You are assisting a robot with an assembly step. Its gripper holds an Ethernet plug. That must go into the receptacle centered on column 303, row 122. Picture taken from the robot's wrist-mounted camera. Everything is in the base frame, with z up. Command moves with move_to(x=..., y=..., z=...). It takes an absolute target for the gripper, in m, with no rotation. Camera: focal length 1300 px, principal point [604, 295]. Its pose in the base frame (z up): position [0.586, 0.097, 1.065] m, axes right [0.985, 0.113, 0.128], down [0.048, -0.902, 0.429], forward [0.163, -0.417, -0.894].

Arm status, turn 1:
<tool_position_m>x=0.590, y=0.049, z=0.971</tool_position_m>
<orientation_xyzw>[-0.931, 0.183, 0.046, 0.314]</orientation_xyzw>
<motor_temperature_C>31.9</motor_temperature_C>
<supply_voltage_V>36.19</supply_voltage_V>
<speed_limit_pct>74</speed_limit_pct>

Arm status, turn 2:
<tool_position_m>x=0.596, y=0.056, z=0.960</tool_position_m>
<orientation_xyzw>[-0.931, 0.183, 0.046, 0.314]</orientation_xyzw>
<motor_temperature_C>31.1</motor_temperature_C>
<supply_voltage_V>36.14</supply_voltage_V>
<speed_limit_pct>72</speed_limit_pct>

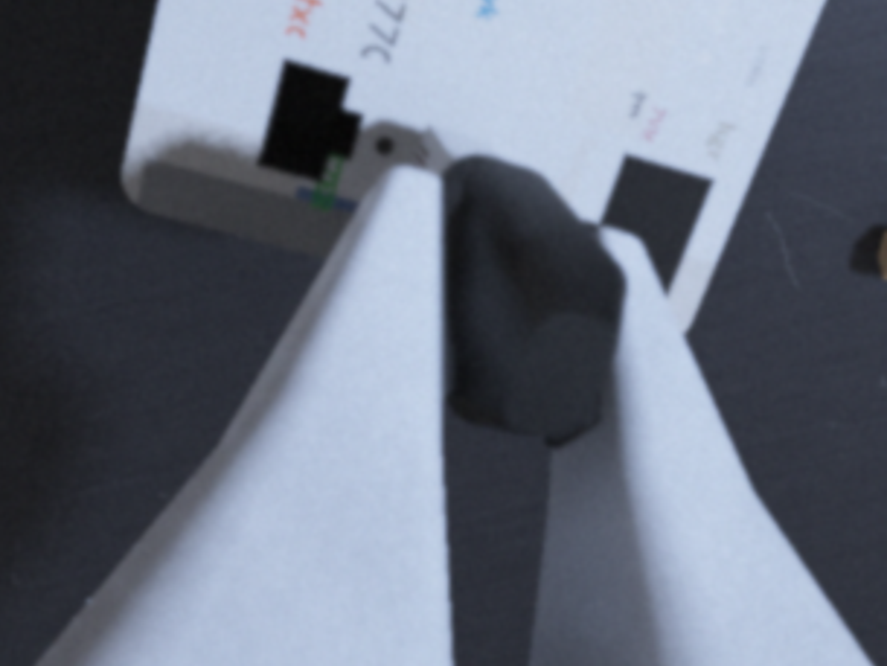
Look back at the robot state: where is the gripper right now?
x=0.596, y=0.056, z=0.960
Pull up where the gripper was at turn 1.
x=0.590, y=0.049, z=0.971
